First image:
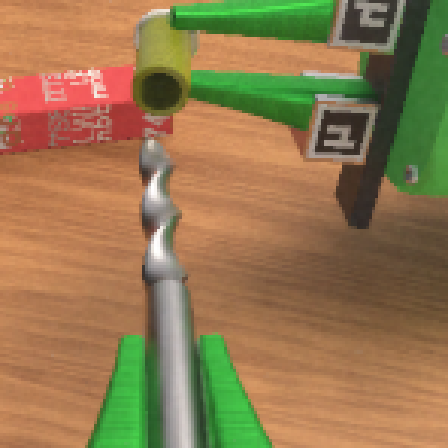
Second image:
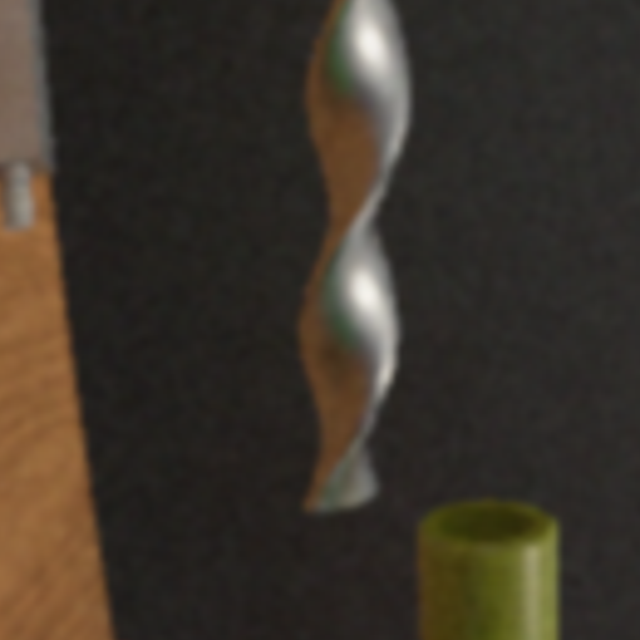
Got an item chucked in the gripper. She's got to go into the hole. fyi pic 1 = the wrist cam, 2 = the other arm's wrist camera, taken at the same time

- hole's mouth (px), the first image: [160, 91]
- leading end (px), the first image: [157, 152]
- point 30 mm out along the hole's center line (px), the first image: [152, 166]
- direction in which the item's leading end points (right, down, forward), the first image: [-0.02, -0.61, 0.80]
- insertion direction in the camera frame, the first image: [0.07, -0.66, 0.74]
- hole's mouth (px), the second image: [486, 523]
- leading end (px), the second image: [341, 496]
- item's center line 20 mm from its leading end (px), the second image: [349, 283]
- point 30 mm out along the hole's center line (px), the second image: [480, 196]
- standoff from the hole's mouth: 0.34 cm
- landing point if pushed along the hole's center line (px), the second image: [343, 531]
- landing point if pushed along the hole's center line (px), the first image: [158, 144]
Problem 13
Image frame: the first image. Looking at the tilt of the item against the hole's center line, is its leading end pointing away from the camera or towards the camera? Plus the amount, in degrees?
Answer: away, 4.9°
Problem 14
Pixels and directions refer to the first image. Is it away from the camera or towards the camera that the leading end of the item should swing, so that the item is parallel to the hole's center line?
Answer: towards
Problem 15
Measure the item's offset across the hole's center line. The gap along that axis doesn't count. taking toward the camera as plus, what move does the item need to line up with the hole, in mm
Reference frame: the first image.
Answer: +13.1 mm
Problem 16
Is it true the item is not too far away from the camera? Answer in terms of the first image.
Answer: No
